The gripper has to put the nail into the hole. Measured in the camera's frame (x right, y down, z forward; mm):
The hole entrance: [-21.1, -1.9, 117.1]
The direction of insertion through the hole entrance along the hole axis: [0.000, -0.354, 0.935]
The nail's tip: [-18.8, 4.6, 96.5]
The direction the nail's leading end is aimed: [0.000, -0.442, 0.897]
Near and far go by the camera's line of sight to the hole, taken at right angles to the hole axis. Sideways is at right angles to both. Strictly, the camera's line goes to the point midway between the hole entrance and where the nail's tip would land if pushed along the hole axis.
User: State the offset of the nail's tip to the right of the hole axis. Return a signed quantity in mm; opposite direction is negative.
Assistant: 2
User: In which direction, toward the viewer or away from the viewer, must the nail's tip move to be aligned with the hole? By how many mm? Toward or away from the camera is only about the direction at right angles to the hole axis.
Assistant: Away, 2 mm
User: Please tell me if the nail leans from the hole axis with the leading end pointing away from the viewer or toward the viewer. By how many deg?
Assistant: Toward, 5 degrees
